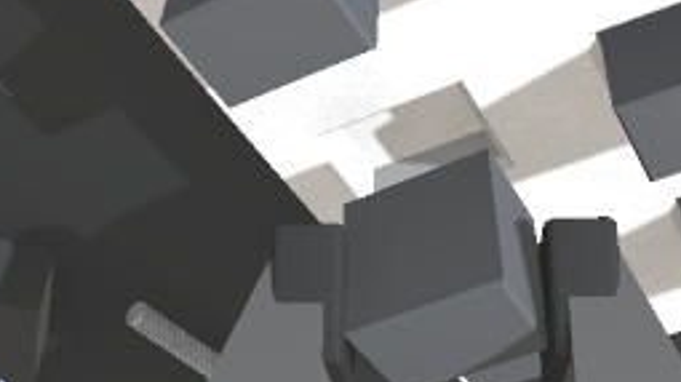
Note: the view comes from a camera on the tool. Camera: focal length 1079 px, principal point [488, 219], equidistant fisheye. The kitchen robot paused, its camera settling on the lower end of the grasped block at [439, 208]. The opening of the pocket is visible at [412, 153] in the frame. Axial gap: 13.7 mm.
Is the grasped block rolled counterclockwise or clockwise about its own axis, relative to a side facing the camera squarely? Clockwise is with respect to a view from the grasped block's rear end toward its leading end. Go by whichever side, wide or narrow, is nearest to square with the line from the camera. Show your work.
Across its leading end, its midline runs from [374, 233] to [507, 183]
Square to the camera, that would run from [365, 214] to [513, 202]
So it's rolled about 23° counterclockwise
So: counterclockwise
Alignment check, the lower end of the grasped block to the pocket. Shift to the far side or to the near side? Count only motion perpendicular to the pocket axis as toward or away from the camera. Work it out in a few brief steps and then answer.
Leading end at [439, 208], pocket at [412, 153]
Gap along the axis ≈ 13.7 mm
Pushed straight in, it lands at [438, 132]
Its miss has a component of 21.6 px to the near side
Scale that way ≈ 5.32 px/mm
Offset = 21.6 / 5.32 = 4.1 mm
So: far side
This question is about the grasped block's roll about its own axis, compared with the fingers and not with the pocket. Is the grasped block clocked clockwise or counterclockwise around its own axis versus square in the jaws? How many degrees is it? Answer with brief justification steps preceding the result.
Across its leading end, its midline runs from [374, 233] to [507, 183]
Square in the fingers, that would run from [365, 212] to [513, 204]
So it's rolled about 25° counterclockwise
So: counterclockwise, 25 degrees
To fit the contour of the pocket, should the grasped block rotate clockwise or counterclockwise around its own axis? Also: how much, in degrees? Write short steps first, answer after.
Across its leading end, its midline runs from [374, 233] to [507, 183]
Matched to the pocket, that would run from [374, 233] to [506, 182]
So it's rolled about 0°
So: 0 degrees
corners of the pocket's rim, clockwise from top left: [319, 143], [456, 91], [503, 164], [372, 209]
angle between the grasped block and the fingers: 19 degrees
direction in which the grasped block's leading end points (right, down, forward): [-0.09, -0.73, 0.67]
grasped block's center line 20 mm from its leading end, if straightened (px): [441, 341]
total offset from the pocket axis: 5.4 mm
